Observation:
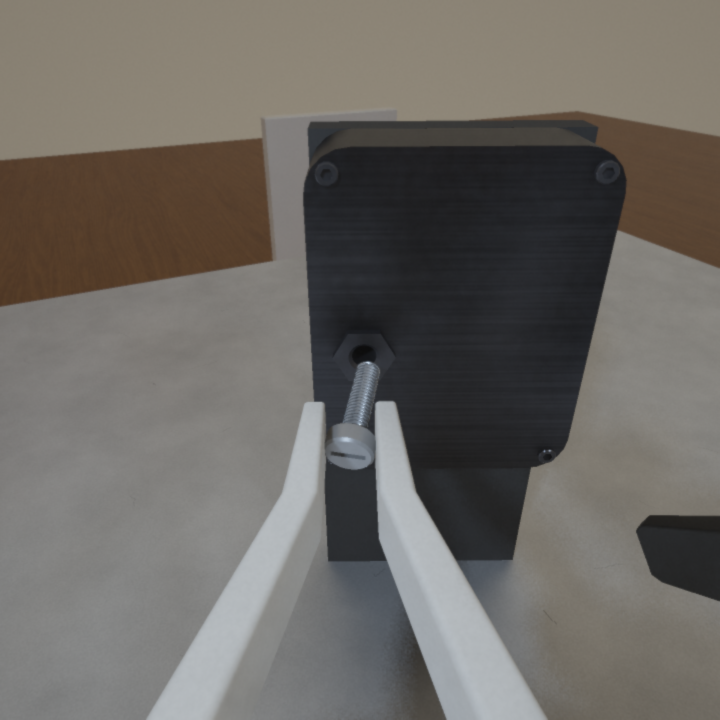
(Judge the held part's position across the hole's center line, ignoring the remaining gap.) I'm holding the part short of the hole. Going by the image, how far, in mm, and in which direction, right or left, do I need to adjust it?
1.0 mm, left
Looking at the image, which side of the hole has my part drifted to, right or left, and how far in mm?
Right, 1.0 mm
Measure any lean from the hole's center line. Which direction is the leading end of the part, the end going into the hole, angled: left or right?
right
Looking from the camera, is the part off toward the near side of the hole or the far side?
Far side
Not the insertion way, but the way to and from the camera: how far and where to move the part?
0.7 mm closer to the camera
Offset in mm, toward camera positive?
-0.7 mm
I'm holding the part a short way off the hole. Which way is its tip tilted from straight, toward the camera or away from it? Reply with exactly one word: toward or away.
toward
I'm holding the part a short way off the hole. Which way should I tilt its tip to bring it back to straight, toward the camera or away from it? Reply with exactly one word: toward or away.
away
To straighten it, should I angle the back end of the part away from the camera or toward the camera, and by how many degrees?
Toward the camera, 14 degrees
